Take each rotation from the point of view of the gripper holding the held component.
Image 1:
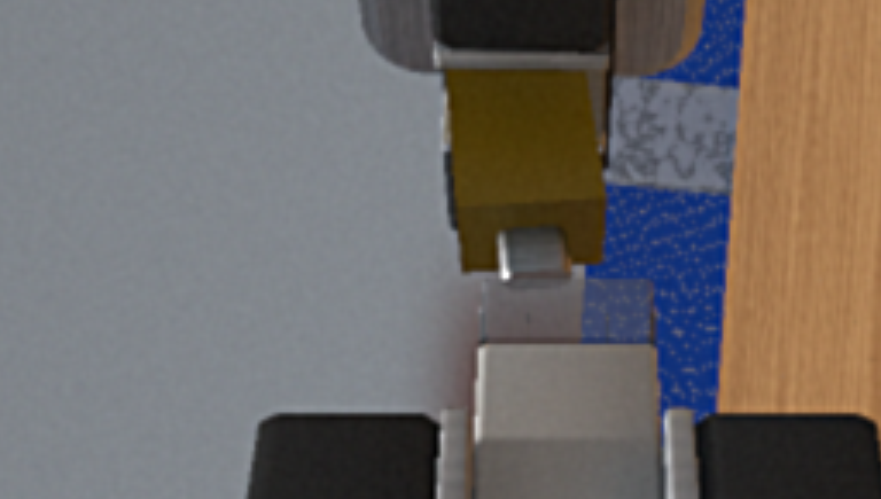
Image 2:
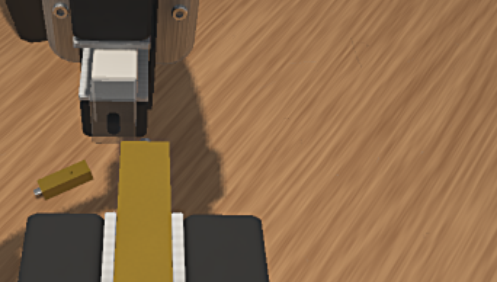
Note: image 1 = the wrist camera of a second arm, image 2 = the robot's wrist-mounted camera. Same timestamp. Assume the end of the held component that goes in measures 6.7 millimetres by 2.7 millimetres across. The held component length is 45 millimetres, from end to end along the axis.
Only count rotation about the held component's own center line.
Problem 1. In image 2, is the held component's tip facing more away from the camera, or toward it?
away
